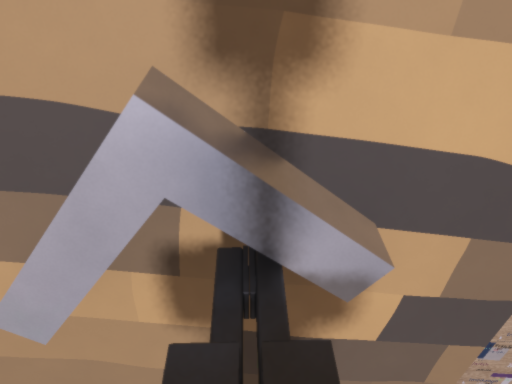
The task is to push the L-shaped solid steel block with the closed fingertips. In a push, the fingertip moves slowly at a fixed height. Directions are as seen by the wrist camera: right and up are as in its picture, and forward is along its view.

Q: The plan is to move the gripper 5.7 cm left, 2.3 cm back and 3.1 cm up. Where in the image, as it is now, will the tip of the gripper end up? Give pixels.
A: [85, 180]

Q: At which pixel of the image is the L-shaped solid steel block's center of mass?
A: [170, 219]

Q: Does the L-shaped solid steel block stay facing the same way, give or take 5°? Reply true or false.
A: true
